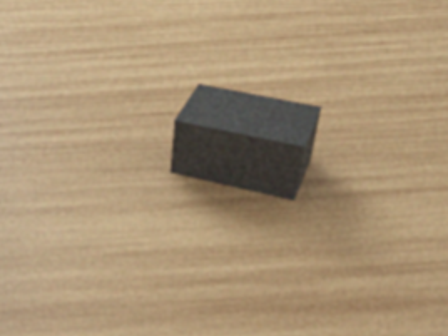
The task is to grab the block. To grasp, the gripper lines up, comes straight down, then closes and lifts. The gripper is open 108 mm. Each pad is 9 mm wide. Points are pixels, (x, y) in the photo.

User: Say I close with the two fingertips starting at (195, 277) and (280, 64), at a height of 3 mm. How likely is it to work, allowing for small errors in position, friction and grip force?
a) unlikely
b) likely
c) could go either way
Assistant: b
